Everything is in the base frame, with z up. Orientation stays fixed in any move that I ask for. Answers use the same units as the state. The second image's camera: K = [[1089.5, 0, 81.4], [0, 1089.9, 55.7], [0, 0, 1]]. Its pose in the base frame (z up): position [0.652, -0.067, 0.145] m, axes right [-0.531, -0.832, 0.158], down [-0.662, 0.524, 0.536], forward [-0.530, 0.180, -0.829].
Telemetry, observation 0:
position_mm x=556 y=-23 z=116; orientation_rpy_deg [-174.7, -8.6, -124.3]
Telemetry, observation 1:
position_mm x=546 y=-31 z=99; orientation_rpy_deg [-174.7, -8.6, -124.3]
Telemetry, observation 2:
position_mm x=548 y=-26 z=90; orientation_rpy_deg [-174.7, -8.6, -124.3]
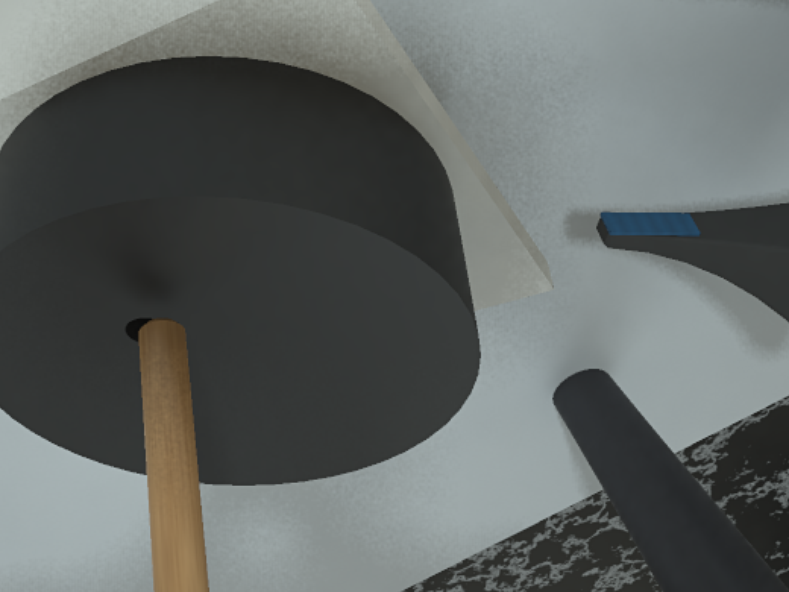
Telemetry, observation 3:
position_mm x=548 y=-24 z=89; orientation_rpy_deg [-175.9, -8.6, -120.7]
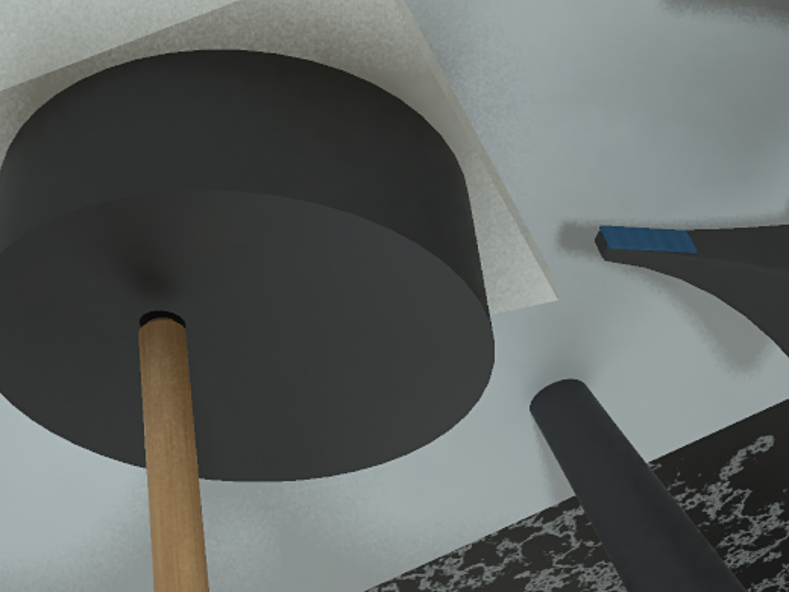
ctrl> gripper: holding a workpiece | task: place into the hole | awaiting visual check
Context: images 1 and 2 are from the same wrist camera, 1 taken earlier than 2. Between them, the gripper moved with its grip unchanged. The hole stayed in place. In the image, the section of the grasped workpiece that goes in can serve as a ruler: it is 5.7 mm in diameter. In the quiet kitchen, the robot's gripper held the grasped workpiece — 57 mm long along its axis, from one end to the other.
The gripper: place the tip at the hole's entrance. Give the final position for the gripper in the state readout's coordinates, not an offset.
x=544 y=-23 z=85
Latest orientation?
[-175.9, -8.6, -120.7]
